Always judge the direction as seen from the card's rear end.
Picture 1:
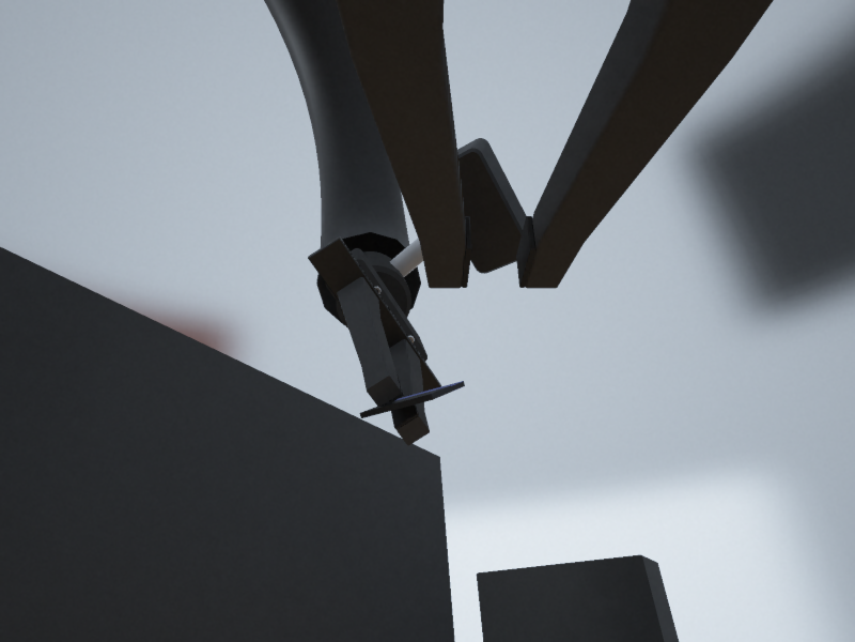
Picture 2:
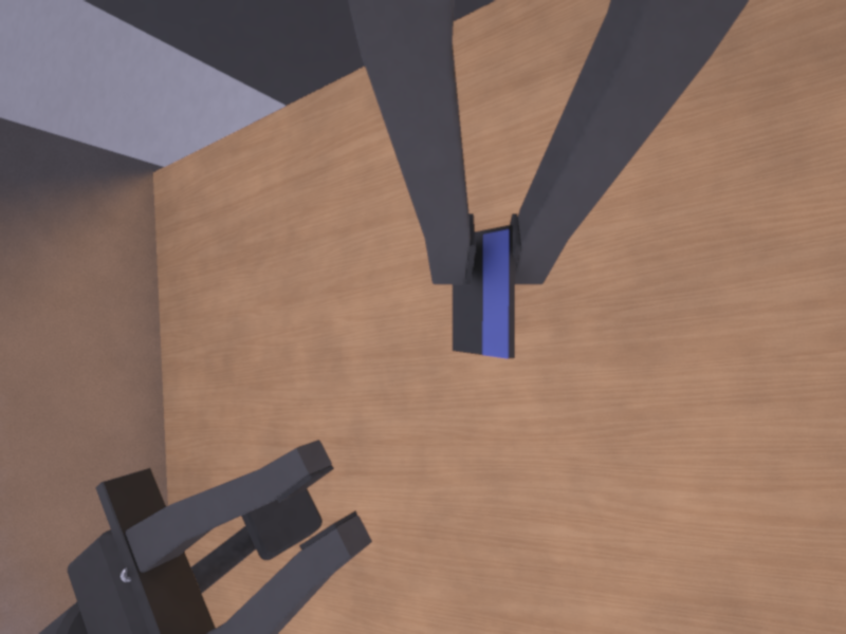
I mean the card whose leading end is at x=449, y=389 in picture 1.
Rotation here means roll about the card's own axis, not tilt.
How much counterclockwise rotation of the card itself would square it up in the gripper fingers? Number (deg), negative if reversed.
-31

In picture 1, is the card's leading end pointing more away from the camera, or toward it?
toward
